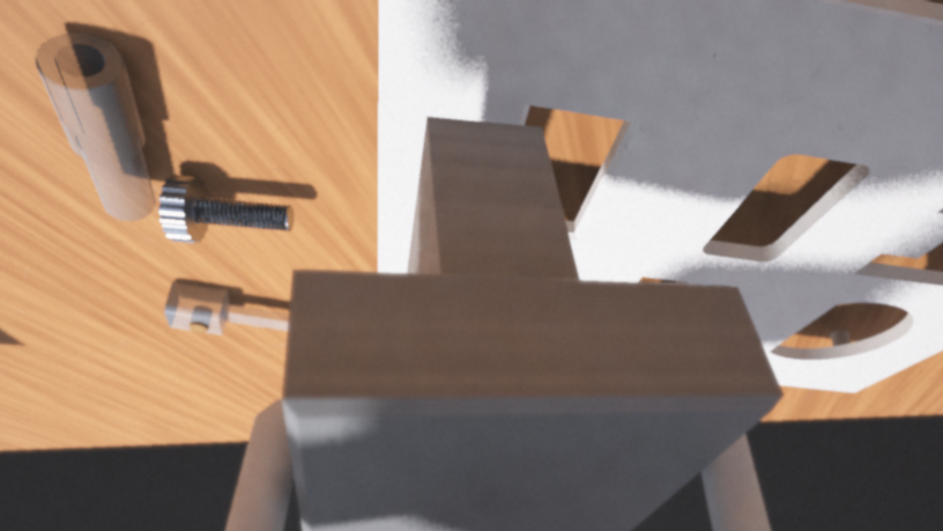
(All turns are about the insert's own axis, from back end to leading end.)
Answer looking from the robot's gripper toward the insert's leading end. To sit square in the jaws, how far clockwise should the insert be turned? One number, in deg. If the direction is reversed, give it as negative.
-12
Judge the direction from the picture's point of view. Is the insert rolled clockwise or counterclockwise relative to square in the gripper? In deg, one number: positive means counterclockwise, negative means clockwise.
-12
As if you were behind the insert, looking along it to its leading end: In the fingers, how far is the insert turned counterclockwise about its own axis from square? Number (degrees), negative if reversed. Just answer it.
-12
